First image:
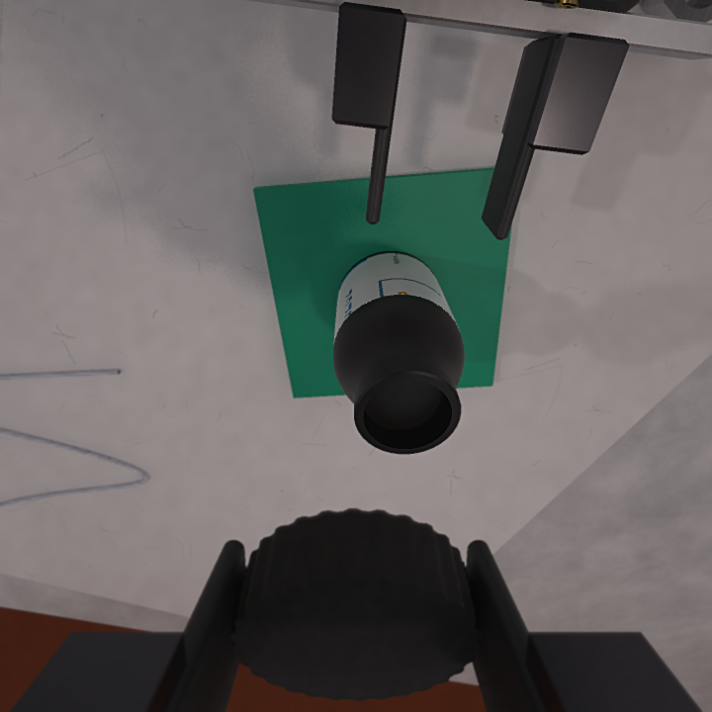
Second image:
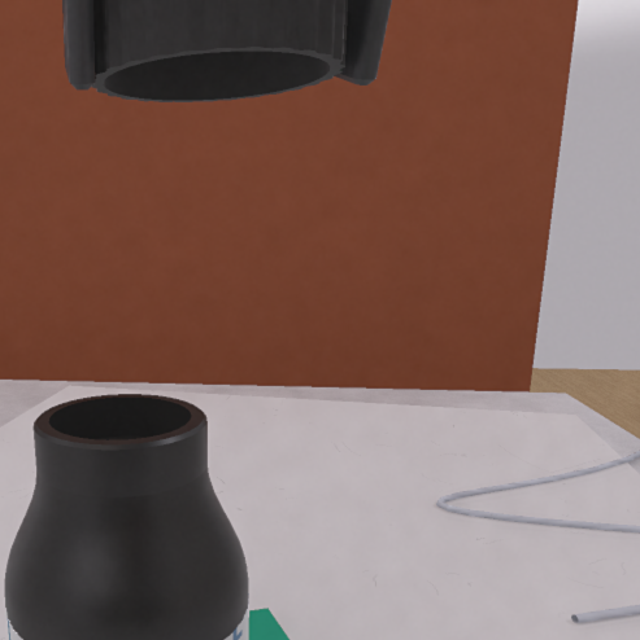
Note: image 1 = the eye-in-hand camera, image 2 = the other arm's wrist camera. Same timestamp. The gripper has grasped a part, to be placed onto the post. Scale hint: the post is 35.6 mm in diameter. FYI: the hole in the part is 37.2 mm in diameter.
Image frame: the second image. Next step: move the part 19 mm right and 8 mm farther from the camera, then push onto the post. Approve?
No. That move goes the wrong way. Shift the part 19 mm left and 8 mm farther from the camera. Then slide it straight on.
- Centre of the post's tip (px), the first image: (407, 416)
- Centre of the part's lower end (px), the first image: (356, 579)
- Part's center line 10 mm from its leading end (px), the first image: (356, 637)
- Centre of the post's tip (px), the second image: (120, 416)
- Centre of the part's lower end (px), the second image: (214, 79)
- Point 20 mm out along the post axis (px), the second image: (116, 319)
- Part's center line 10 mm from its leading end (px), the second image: (214, 13)
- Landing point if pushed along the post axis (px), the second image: (214, 427)
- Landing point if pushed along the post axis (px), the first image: (356, 389)
